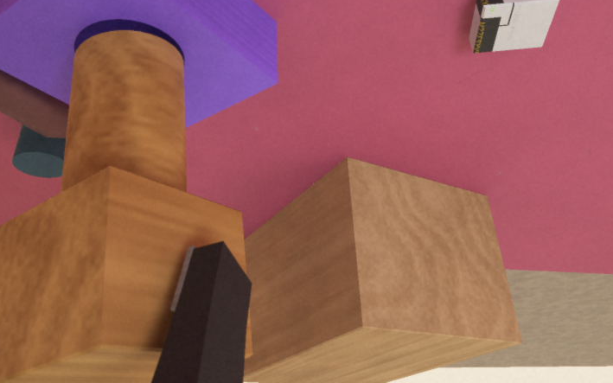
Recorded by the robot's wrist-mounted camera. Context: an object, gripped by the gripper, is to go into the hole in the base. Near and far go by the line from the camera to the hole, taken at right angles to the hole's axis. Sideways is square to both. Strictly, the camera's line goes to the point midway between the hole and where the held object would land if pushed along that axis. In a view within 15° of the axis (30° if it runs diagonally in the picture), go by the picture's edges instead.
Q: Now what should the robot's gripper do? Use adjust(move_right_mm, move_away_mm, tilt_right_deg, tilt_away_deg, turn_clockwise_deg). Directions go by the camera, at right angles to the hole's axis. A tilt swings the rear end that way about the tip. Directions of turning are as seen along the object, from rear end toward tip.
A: adjust(-0.3, 0.0, -6, -1, 0)
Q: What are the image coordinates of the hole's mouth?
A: (130, 56)
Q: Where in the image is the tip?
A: (130, 64)
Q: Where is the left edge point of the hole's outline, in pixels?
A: (74, 45)
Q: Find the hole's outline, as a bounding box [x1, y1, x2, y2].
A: [74, 19, 184, 88]
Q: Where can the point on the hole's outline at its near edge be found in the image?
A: (136, 21)
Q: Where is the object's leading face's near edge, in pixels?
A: (136, 31)
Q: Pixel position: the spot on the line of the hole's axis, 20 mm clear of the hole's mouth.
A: (120, 117)
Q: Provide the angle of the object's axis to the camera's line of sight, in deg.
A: 53 degrees
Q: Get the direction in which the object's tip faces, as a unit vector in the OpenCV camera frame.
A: [-0.15, -0.85, 0.51]
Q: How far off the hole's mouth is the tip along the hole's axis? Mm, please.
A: 2.8 mm
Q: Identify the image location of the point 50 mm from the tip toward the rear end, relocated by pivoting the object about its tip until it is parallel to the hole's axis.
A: (100, 240)
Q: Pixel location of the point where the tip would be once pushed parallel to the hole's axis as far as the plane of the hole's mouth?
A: (132, 56)
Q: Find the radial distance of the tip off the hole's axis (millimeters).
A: 0.3 mm
